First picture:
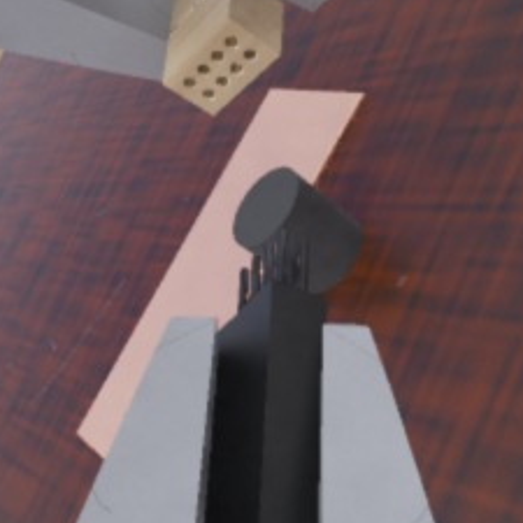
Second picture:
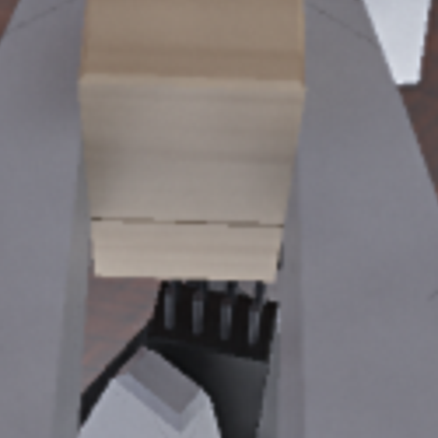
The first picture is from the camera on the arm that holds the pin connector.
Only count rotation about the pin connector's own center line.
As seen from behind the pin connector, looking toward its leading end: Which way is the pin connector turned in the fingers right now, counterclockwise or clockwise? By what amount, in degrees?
clockwise, 28°

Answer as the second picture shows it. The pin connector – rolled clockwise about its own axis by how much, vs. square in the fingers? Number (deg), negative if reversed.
-28

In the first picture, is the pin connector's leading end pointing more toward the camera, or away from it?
away

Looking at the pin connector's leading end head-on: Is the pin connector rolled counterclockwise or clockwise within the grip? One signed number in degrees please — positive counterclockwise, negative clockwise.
28

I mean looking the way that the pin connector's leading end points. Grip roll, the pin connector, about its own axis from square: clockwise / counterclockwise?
clockwise
